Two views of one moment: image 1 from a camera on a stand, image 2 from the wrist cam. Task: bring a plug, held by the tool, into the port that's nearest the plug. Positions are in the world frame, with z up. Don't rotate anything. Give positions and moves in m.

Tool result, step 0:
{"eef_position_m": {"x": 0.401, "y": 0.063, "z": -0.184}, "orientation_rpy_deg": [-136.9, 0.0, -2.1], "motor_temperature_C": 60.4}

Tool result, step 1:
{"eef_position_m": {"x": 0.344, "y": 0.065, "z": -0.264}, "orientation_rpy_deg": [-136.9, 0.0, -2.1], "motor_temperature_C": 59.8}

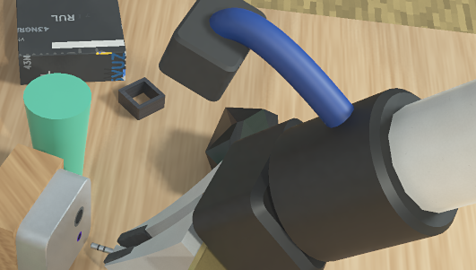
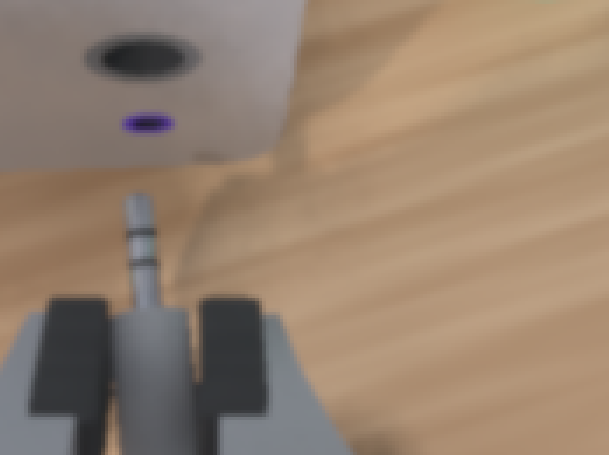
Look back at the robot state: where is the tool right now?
{"x": 0.344, "y": 0.065, "z": -0.264}
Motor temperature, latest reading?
59.8 C
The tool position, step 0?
{"x": 0.401, "y": 0.063, "z": -0.184}
